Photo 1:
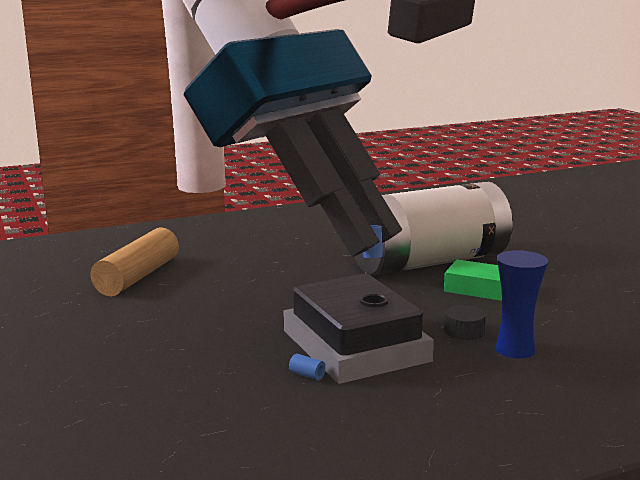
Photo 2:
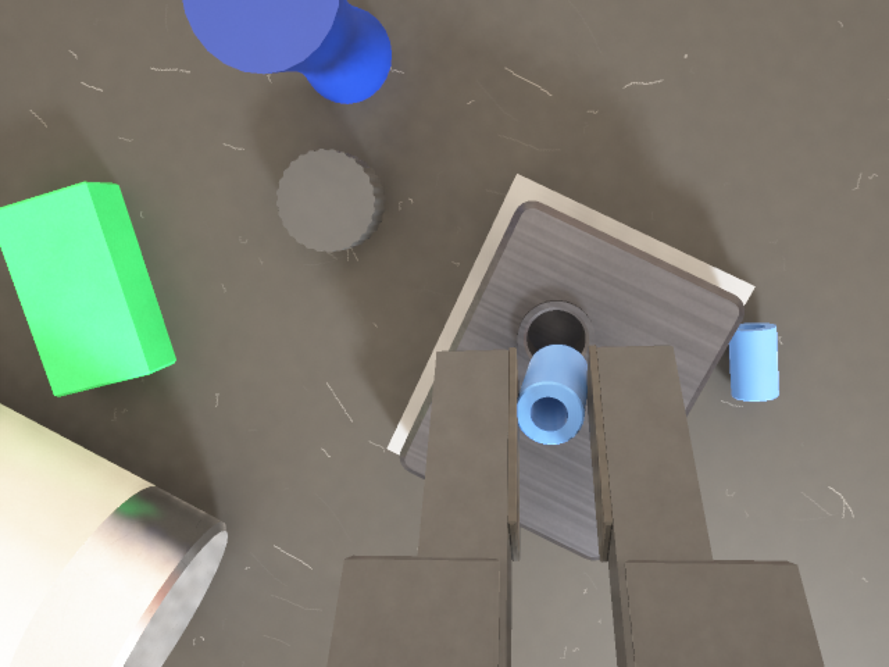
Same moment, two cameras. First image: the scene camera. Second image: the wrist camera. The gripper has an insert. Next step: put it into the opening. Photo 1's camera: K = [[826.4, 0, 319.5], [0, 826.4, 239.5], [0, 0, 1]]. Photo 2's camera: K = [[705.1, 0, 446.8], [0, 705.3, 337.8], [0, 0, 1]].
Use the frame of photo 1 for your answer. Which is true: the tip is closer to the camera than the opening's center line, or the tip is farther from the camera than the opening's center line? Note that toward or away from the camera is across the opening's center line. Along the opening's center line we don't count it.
Farther
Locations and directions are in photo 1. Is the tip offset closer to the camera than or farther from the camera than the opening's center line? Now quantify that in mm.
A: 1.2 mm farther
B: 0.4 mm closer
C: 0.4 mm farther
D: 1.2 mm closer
A
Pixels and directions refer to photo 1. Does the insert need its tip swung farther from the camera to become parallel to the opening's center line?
Yes
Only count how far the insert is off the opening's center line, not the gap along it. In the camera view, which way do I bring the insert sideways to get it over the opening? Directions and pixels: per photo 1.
To the right
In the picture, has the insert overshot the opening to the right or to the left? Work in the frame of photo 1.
It has overshot to the left.
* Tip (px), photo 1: [373, 256]
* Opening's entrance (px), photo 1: [374, 298]
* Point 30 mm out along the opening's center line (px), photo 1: [374, 255]
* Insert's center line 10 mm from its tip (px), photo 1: [372, 241]
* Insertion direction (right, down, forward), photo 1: [0.00, 0.95, 0.32]
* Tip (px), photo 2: [558, 373]
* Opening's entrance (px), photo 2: [556, 339]
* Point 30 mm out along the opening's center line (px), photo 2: [560, 366]
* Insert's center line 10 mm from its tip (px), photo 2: [553, 392]
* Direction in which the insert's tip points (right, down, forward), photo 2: [0.23, -0.33, 0.92]
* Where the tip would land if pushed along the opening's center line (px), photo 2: [554, 345]
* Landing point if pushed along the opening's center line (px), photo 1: [372, 297]
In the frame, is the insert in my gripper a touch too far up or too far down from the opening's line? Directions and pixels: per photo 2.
down
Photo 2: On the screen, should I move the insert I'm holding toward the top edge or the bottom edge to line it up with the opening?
top
